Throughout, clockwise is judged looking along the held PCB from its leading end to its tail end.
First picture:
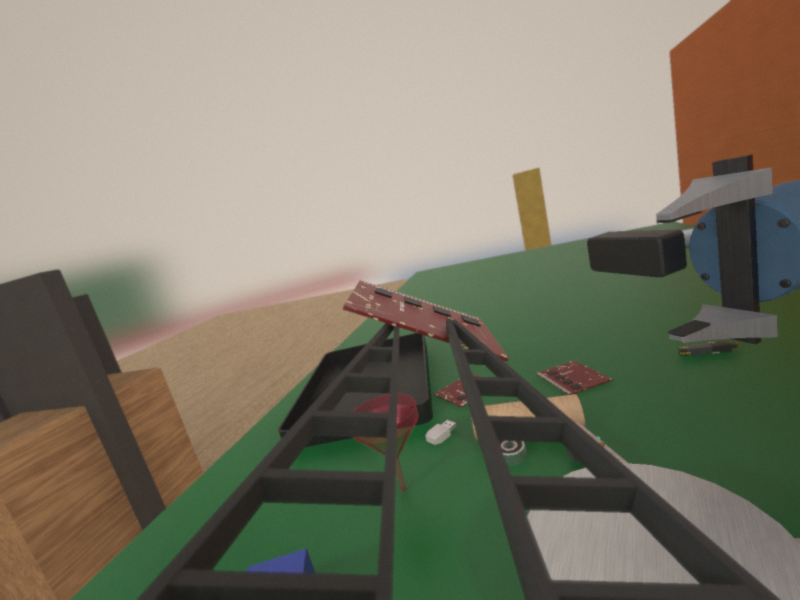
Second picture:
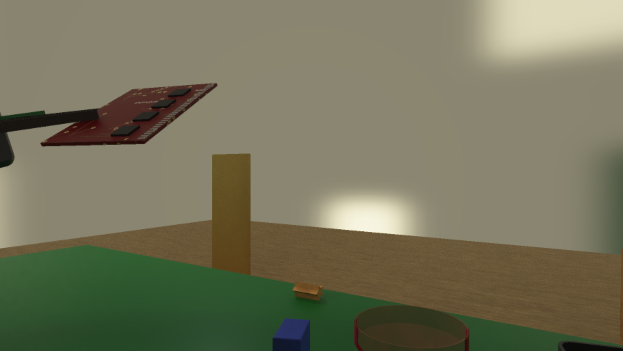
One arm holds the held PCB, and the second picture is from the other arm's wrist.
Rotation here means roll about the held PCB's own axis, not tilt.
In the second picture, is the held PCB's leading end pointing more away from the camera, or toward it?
toward
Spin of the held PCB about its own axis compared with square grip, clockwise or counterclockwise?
counterclockwise
